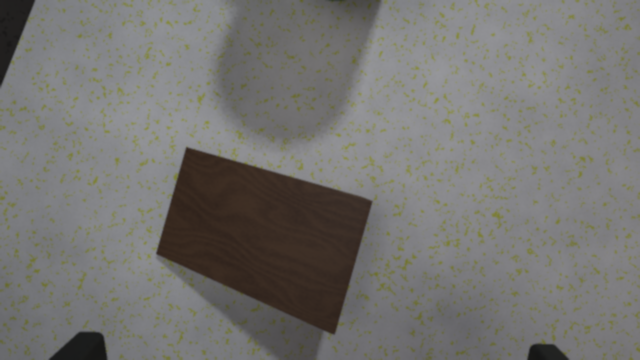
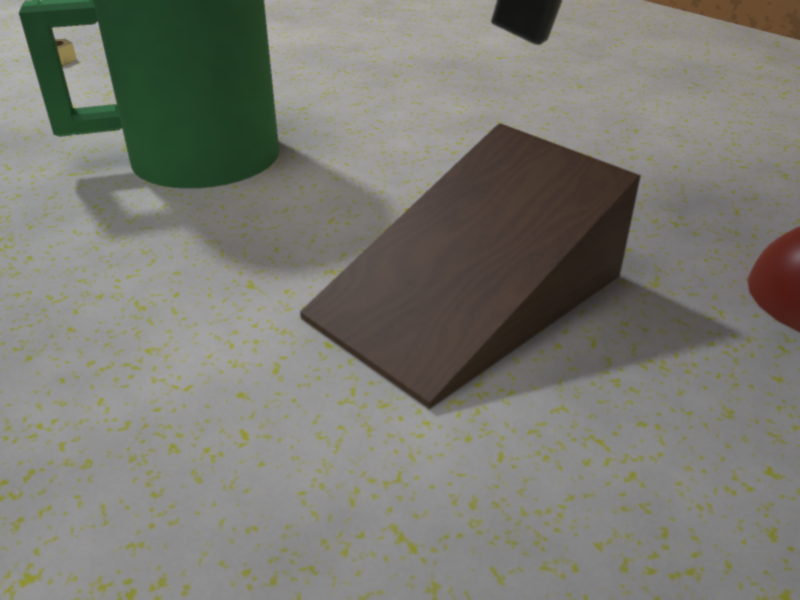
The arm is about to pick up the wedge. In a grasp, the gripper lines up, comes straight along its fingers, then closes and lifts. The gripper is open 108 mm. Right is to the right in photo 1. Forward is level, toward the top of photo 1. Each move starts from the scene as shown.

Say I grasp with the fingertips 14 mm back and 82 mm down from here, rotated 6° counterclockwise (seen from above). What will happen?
A finger catches its edge, and pushes it aside.

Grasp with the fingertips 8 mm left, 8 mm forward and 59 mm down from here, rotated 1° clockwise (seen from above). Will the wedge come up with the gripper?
No

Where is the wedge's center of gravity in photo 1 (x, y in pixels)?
[282, 235]
